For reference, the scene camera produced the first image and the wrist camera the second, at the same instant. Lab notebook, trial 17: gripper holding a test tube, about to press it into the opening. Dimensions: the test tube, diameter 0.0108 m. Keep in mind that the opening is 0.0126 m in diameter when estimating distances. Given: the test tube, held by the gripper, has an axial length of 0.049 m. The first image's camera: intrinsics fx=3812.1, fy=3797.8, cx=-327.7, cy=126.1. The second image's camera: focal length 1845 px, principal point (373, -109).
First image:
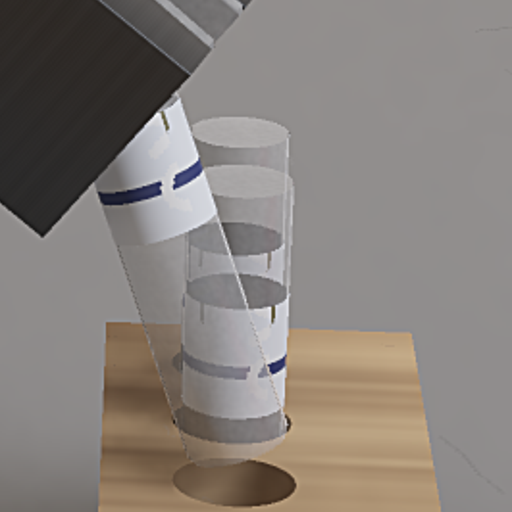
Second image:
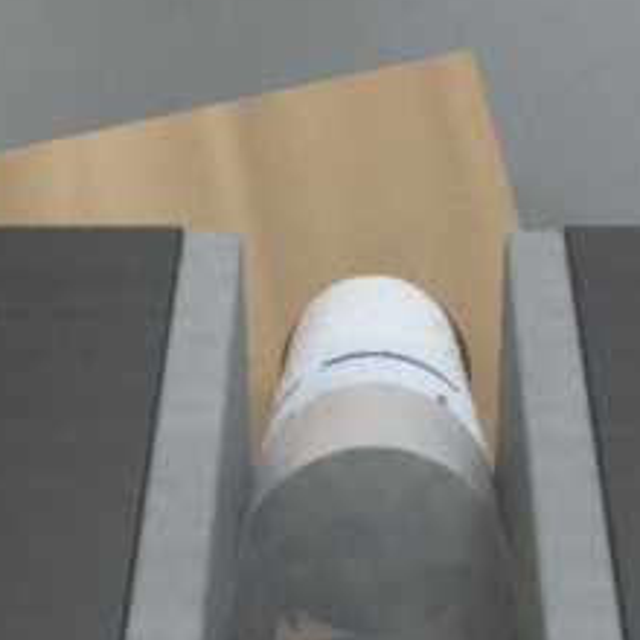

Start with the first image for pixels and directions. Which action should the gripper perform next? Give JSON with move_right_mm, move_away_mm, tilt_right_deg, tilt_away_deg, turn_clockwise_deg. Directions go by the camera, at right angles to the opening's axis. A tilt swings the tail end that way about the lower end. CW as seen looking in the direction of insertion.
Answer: {"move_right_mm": -0.4, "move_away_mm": -0.1, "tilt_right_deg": 20, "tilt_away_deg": -5, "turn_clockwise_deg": 0}
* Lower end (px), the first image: (239, 447)
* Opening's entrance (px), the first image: (234, 482)
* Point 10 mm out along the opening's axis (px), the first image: (238, 392)
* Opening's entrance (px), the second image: (375, 375)
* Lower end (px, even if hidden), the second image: (373, 358)
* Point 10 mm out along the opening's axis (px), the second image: (377, 345)
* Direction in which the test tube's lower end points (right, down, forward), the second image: [0.00, 0.08, 1.00]
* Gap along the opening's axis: 3.8 mm
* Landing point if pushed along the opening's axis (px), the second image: (373, 369)
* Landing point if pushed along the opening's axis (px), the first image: (238, 481)
